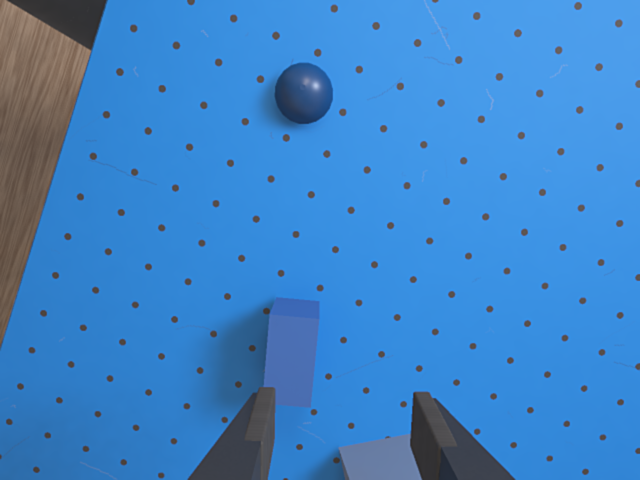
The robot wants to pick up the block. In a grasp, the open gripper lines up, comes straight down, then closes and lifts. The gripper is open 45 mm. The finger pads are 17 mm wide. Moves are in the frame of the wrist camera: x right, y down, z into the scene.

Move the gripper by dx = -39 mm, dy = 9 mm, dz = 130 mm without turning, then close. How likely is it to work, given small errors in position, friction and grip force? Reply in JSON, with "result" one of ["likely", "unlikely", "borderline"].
{"result": "unlikely"}
